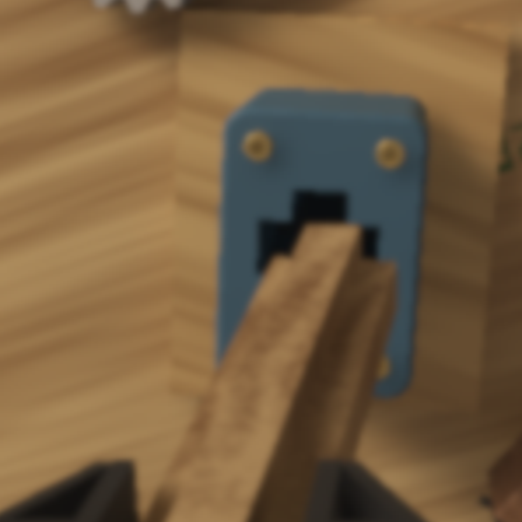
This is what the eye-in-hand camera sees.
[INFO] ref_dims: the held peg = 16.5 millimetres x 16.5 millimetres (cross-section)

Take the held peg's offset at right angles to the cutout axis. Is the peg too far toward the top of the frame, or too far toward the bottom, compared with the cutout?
Too far toward the bottom

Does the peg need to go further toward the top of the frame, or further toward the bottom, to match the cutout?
Further toward the top

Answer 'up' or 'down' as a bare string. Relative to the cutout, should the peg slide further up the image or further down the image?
up

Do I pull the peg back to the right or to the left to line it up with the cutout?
left

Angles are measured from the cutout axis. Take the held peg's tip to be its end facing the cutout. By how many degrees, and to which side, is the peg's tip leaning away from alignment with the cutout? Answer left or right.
6 degrees, right

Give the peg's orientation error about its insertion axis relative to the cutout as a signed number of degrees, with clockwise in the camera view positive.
-4°

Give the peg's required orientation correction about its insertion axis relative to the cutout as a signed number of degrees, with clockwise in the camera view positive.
4°

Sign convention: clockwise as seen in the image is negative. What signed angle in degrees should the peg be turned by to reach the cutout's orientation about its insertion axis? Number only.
-4

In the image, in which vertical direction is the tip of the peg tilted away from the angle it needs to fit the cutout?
Up
